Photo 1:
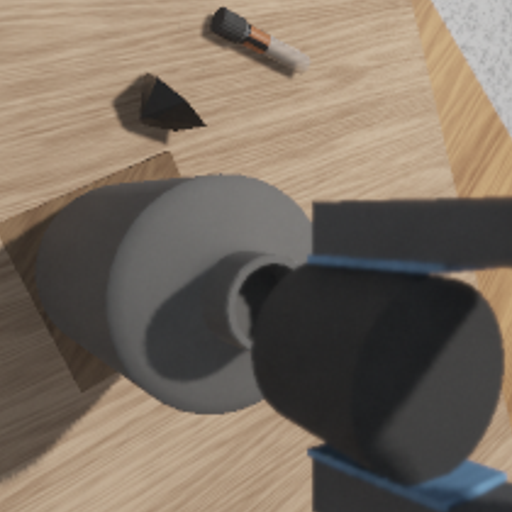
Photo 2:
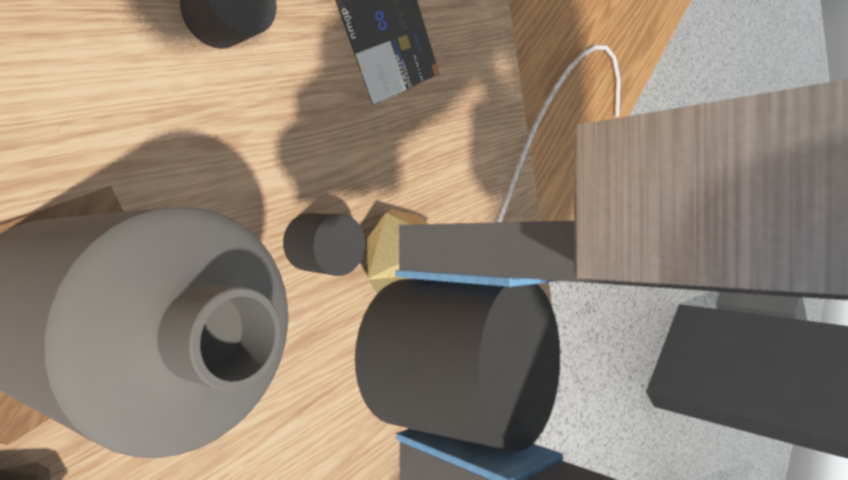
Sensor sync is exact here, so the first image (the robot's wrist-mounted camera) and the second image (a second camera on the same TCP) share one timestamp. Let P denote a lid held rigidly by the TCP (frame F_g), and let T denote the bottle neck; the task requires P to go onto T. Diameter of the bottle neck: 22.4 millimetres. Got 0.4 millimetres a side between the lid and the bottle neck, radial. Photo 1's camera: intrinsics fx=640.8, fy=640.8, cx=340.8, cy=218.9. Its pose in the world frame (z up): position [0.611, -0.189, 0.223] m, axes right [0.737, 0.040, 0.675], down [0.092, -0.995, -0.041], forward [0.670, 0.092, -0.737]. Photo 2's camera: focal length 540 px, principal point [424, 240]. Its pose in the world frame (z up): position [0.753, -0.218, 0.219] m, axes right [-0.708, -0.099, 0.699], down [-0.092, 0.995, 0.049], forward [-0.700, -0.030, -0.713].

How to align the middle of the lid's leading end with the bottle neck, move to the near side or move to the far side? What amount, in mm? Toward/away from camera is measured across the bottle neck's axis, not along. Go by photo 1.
far side, 10.8 mm
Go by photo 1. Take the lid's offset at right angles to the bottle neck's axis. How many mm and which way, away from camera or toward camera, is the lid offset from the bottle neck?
10.8 mm toward the camera.
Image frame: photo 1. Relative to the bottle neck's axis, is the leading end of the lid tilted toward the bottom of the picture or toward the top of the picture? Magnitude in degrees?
up, 2°
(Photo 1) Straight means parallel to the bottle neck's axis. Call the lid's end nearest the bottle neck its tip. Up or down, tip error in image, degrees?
Up 2°
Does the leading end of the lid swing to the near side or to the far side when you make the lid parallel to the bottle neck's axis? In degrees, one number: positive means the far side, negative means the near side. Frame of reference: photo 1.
1
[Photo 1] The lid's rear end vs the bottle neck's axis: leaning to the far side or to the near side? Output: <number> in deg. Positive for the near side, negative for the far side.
-1
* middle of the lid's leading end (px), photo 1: [325, 340]
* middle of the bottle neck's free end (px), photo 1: [273, 304]
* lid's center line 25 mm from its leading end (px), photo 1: [432, 379]
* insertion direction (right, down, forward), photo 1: [-0.58, -0.02, 0.82]
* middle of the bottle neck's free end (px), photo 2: [239, 338]
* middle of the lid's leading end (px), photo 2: [405, 350]
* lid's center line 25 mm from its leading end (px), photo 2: [522, 362]
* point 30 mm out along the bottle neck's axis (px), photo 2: [333, 355]
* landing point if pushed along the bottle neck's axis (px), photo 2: [282, 331]
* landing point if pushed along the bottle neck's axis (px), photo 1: [225, 309]
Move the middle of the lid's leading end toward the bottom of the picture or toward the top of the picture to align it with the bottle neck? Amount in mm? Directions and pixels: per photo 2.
down, 3.2 mm
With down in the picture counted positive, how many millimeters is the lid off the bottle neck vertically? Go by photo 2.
-3.2 mm
